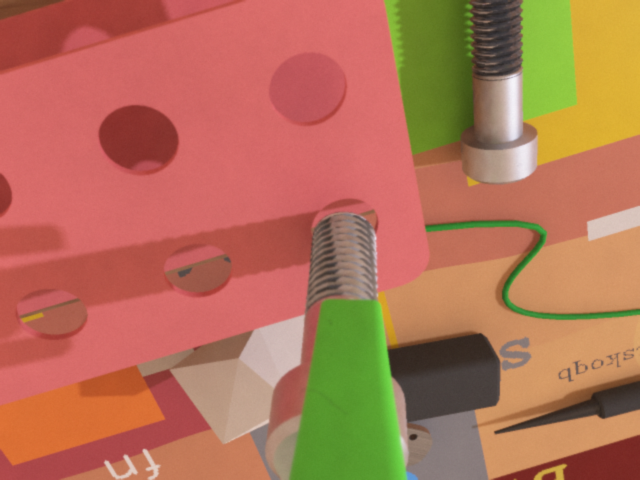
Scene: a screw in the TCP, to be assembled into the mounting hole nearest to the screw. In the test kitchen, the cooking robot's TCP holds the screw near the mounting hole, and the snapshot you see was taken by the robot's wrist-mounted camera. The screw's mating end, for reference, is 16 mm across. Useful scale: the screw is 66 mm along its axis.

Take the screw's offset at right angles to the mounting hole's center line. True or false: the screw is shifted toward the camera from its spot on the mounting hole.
False

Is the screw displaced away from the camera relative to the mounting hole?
Yes

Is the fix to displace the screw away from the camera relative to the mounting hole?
No

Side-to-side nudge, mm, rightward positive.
0.9 mm

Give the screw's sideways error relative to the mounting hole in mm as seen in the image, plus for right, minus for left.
-0.9 mm

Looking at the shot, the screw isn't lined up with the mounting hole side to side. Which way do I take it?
Right

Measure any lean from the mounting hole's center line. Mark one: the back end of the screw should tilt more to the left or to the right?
right

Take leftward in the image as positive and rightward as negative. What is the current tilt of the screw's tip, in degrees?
-12°
